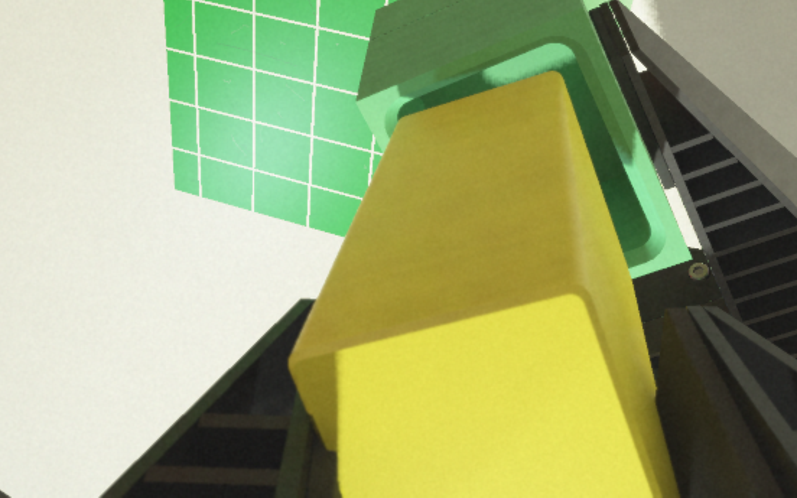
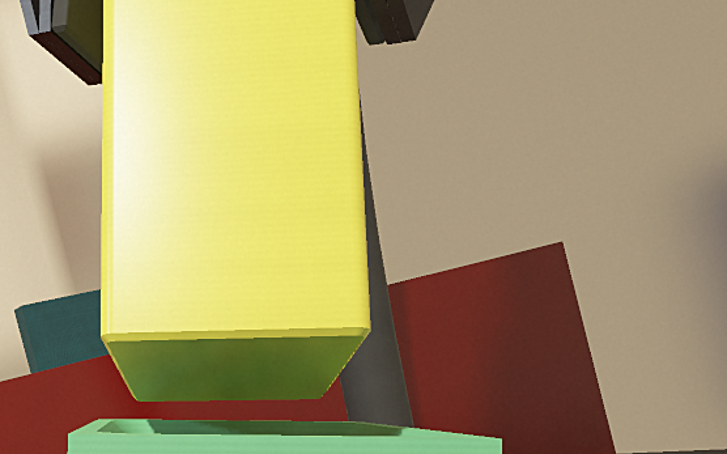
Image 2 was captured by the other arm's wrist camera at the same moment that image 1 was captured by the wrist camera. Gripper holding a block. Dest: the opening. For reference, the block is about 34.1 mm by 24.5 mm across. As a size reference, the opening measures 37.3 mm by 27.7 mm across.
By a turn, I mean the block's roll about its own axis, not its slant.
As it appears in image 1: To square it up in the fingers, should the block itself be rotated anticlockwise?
no
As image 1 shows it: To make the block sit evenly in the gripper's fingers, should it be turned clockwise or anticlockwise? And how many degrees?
21° clockwise
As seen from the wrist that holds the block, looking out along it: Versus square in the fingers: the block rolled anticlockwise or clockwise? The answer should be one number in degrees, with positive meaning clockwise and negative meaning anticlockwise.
-21
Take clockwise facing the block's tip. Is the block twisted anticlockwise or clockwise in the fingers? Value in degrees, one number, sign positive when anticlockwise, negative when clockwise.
-21
